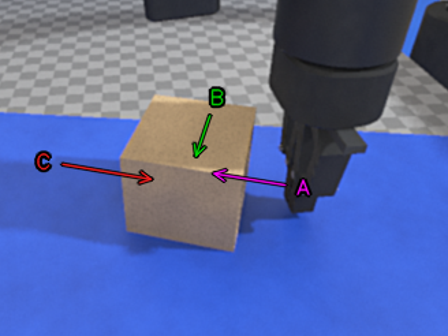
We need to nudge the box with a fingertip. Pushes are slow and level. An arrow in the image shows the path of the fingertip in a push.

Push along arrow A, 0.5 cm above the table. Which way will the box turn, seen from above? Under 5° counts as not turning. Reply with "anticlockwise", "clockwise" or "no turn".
anticlockwise
